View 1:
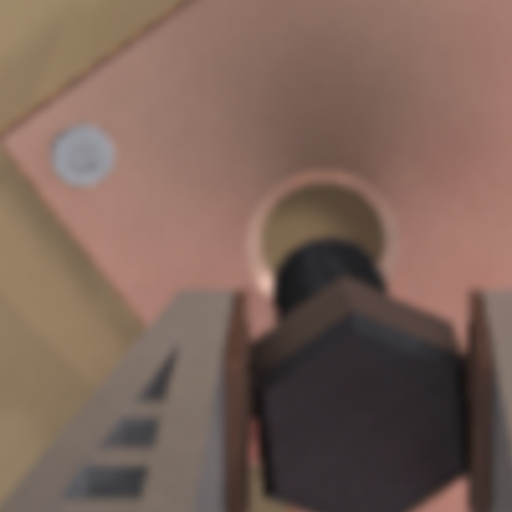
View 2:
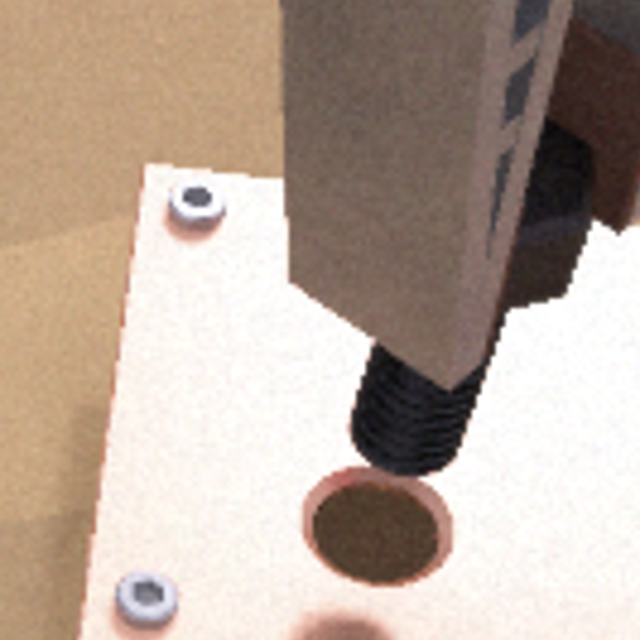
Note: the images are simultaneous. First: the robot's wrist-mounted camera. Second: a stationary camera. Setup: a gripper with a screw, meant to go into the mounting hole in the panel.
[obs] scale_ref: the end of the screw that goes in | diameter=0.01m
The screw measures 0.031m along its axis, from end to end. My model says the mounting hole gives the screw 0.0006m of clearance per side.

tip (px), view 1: [328, 289]
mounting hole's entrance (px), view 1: [323, 245]
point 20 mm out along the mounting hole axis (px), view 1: [330, 316]
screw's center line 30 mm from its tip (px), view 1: [362, 425]
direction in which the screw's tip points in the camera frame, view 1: [-0.10, -0.33, 0.94]
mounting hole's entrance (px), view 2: [377, 525]
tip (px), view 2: [403, 436]
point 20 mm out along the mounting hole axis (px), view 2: [417, 372]
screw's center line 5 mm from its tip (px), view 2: [417, 395]
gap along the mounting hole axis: 12.2 mm
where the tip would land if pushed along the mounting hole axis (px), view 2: [380, 526]
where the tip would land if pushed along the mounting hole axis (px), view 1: [323, 247]
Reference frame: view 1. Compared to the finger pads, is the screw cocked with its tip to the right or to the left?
left
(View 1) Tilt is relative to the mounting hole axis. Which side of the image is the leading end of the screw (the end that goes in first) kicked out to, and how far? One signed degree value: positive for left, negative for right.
3°
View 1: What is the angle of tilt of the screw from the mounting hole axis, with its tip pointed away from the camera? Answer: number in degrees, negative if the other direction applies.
-2
